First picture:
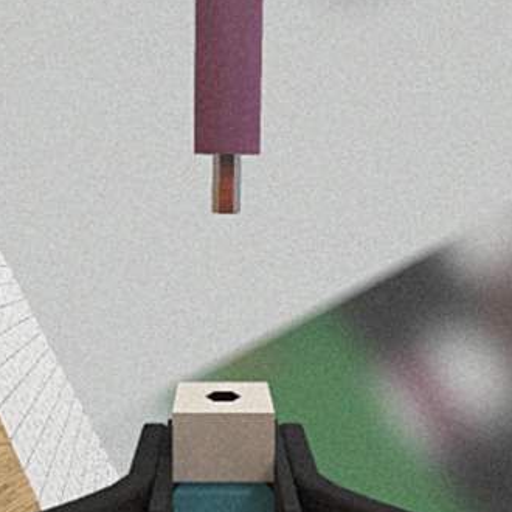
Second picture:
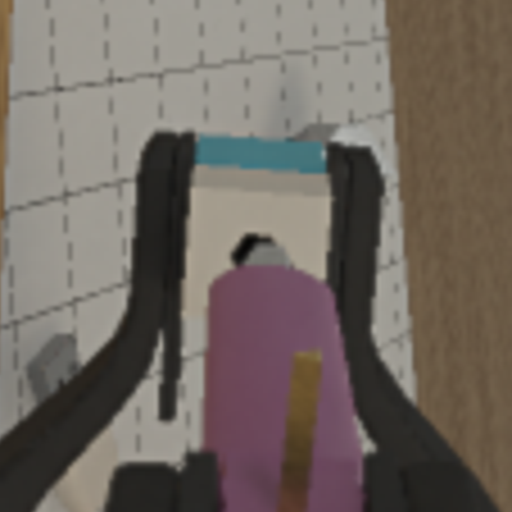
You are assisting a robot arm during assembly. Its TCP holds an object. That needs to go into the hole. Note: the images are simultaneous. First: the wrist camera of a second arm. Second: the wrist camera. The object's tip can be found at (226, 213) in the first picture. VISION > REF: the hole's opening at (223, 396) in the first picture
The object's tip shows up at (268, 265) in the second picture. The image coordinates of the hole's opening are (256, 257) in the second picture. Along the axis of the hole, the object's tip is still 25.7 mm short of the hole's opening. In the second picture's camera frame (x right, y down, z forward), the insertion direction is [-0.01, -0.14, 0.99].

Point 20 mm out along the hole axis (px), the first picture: (223, 257)
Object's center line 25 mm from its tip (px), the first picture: (228, 37)
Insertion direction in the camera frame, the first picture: [0.00, 0.99, 0.13]
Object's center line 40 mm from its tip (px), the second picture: (281, 454)
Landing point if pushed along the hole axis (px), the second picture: (266, 190)
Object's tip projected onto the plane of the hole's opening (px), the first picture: (225, 381)

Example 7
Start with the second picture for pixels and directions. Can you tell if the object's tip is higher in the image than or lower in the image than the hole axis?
Higher

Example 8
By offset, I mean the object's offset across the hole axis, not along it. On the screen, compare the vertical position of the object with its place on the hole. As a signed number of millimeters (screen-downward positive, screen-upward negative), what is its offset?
-6.5 mm

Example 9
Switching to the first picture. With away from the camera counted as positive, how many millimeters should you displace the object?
-6.6 mm

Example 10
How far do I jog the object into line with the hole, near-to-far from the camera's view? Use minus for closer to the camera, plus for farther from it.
-6.6 mm
